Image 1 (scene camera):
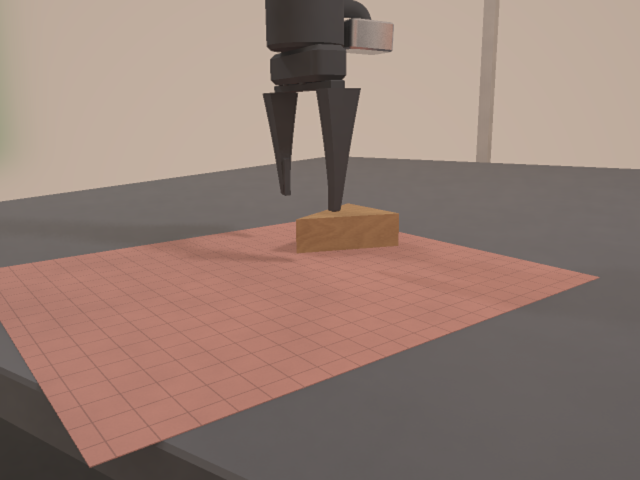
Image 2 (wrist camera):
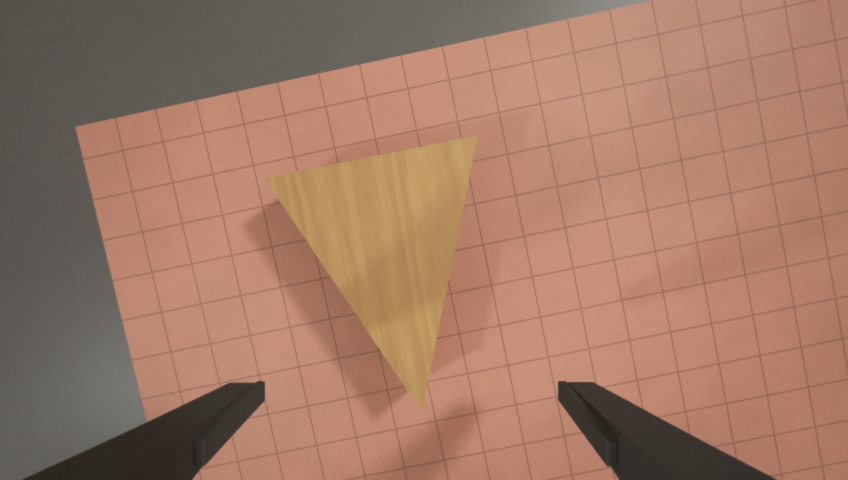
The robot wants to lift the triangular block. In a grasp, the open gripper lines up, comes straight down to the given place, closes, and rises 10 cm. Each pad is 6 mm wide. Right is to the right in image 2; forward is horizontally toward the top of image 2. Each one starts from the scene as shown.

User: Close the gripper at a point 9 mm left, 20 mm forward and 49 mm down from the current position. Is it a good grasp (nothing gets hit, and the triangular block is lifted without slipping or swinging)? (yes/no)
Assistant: no

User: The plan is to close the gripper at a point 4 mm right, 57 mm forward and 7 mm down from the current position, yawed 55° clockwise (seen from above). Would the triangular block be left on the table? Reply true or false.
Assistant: true

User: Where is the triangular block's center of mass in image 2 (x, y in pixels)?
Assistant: (391, 241)

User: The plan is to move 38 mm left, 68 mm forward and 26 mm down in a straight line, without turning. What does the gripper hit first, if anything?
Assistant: The triangular block

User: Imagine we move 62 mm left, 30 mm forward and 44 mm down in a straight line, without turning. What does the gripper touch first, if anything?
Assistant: The triangular block
